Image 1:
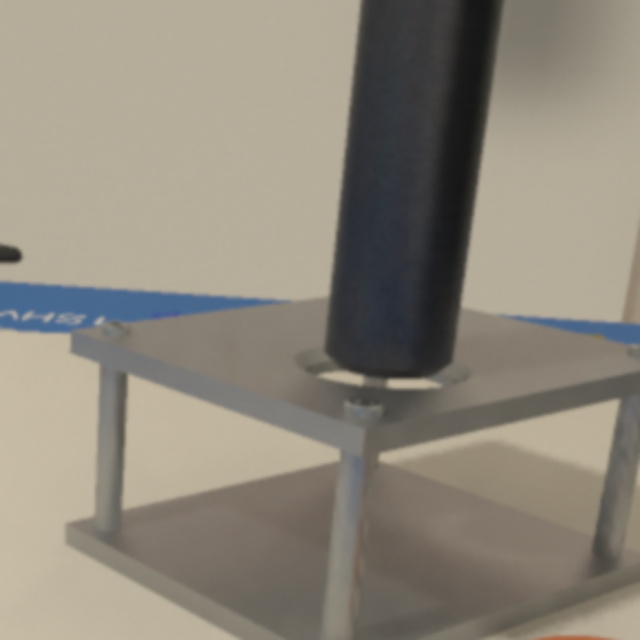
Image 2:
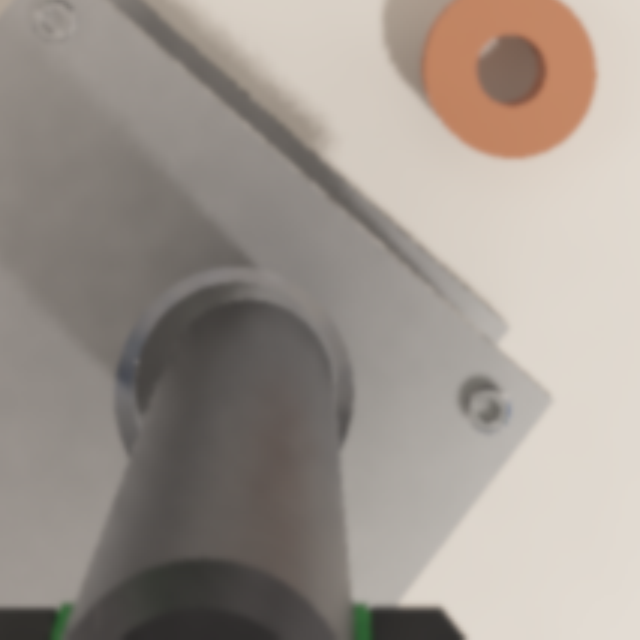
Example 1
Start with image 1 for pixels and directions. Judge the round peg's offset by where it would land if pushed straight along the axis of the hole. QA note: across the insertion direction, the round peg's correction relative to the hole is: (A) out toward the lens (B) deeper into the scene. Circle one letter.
B
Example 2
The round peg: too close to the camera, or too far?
Too close
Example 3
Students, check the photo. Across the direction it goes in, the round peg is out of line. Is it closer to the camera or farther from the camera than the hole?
Closer
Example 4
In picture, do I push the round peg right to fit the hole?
No
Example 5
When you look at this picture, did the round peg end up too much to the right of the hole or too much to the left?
right
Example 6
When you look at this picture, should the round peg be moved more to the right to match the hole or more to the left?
left
